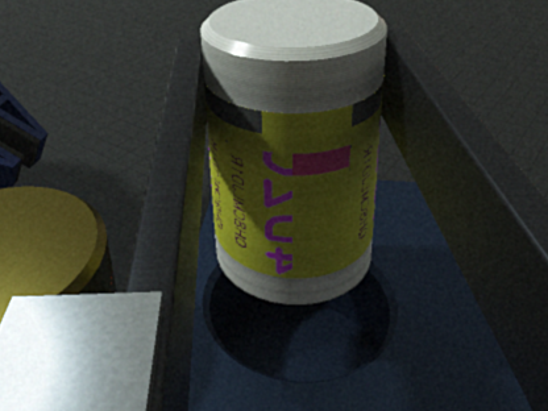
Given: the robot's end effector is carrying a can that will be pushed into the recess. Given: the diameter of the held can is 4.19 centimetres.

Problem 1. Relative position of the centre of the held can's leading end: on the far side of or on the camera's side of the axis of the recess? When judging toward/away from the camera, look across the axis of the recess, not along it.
Far side
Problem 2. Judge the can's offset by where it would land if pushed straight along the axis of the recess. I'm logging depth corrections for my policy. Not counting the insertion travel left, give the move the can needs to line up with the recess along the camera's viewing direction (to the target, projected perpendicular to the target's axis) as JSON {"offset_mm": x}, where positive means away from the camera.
{"offset_mm": -1.6}
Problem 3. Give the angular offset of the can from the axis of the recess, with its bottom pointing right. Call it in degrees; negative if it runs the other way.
0
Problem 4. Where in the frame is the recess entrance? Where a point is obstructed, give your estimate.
[298, 297]
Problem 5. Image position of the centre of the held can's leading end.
[292, 251]
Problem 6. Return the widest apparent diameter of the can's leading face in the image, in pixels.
139
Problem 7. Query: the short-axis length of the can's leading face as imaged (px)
95
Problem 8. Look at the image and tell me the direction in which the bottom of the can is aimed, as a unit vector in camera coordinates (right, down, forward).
[0.05, 0.91, 0.42]
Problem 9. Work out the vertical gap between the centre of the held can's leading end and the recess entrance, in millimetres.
15.2
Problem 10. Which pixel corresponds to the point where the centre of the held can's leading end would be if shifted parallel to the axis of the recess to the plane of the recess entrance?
[292, 292]
